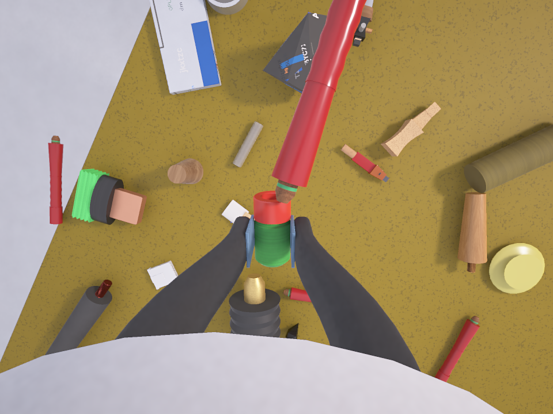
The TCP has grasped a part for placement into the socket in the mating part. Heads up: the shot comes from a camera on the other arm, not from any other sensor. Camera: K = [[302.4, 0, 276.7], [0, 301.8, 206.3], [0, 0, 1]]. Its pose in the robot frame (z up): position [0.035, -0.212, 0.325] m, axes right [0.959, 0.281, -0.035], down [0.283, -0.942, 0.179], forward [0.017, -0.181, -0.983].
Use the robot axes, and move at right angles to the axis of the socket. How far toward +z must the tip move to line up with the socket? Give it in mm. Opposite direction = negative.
-9.0
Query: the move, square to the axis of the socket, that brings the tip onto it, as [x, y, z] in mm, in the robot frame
[-4.5, 0.4, -9.0]
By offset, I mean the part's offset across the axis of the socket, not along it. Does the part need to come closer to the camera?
No.
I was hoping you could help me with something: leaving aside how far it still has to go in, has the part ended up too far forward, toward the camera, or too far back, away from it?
forward
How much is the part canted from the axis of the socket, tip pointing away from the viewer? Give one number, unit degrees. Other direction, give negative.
-9
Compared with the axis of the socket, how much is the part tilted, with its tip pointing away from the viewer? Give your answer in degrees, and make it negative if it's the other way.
-9
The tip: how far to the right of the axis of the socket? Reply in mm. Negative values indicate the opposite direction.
3.8
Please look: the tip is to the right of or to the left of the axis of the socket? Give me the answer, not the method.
Right
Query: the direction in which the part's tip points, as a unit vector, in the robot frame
[-0.03, -1.00, -0.01]
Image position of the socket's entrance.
(272, 196)
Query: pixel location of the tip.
(282, 201)
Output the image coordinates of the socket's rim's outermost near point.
(271, 199)
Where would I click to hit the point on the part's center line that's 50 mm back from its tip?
(327, 64)
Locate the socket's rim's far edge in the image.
(272, 192)
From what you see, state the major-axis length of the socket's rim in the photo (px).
21 px
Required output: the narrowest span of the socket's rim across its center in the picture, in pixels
7 px
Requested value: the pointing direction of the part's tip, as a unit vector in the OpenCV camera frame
[-0.31, 0.93, 0.19]
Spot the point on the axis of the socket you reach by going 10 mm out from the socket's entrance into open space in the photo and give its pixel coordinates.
(271, 171)
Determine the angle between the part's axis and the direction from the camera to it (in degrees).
80°
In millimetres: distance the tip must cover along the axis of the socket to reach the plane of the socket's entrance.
0.9 mm
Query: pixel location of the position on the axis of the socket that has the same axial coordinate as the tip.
(272, 193)
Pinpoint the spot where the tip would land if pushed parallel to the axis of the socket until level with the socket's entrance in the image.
(282, 203)
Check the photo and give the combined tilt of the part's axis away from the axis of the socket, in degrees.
20°
